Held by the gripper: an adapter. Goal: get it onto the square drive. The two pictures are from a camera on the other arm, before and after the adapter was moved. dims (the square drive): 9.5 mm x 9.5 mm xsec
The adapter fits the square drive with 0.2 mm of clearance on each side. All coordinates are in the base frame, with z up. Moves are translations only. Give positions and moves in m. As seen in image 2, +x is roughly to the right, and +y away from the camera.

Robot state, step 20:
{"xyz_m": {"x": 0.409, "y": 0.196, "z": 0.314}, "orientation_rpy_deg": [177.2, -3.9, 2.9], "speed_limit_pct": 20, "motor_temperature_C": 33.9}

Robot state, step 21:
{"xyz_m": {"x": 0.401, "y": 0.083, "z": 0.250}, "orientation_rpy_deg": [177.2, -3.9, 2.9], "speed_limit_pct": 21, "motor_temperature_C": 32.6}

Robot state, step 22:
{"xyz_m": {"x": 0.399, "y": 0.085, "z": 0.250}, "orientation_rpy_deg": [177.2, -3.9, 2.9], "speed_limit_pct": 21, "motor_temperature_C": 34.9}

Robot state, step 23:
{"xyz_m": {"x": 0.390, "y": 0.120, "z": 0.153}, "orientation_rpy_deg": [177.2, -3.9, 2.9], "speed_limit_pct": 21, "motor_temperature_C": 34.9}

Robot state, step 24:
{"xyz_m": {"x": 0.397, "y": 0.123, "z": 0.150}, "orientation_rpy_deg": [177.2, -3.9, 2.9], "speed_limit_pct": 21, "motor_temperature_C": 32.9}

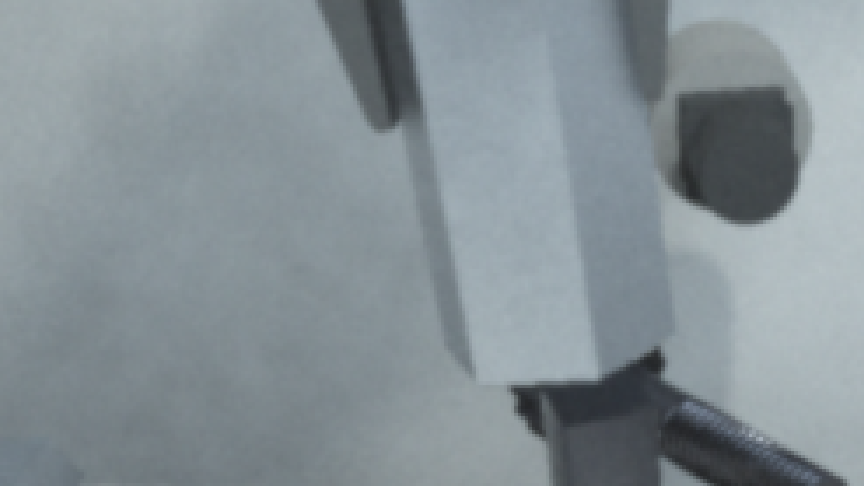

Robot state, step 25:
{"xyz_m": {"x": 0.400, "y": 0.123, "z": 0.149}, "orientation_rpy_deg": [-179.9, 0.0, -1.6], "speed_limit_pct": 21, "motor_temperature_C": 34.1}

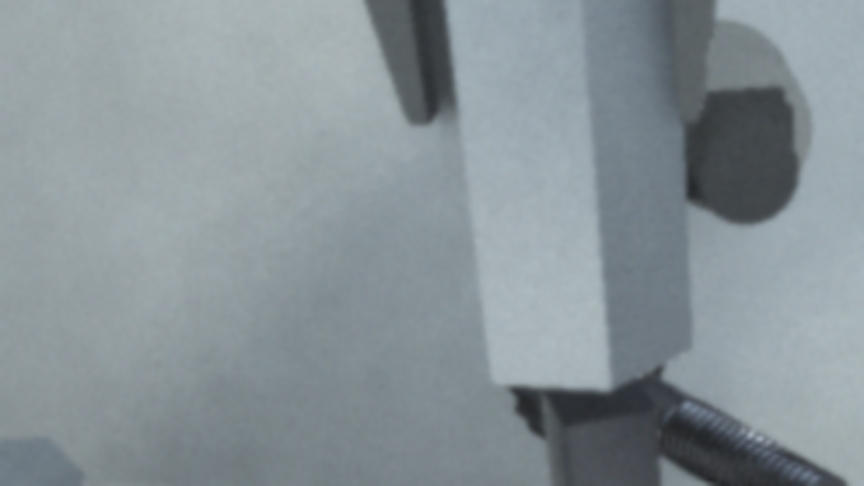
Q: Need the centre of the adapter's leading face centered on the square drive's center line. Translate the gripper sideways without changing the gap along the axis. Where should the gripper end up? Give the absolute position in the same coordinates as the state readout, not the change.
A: {"x": 0.402, "y": 0.122, "z": 0.149}

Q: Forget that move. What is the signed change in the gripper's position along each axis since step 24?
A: {"x": 0.003, "y": 0.000, "z": -0.001}

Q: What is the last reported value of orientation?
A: [-179.9, 0.0, -1.6]

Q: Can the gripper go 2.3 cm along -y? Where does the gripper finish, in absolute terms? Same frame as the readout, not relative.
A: {"x": 0.400, "y": 0.100, "z": 0.149}
